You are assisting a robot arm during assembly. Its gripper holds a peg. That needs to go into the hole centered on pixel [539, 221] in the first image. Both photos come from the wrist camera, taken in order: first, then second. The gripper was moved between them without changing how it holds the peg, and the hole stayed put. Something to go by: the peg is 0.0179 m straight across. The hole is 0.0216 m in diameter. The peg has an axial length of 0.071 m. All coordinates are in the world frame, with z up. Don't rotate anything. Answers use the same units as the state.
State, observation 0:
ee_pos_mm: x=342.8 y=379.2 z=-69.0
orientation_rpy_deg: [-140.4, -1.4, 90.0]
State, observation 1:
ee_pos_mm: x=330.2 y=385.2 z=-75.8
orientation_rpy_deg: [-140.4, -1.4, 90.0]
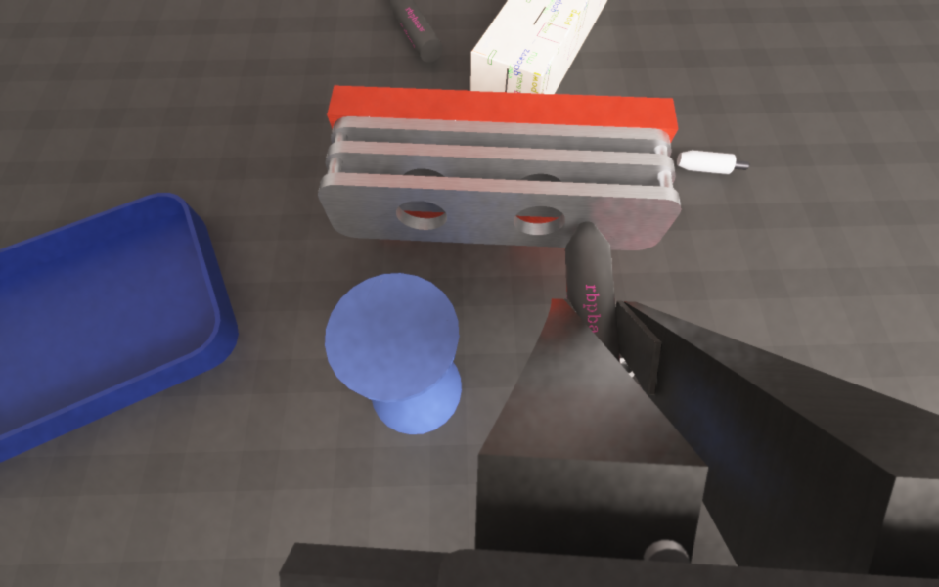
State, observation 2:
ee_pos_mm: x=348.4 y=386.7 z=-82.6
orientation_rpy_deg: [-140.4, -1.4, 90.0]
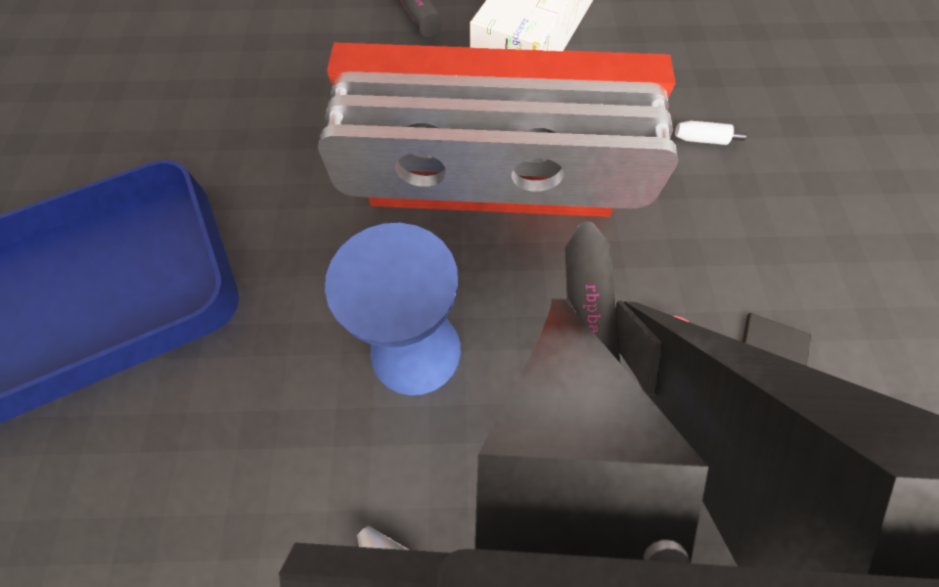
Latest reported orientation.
[-140.4, -1.4, 90.0]
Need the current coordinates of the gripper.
x=348.4 y=386.7 z=-82.6
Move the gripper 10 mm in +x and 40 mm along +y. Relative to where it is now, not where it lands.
x=10.0 y=40.0 z=0.0
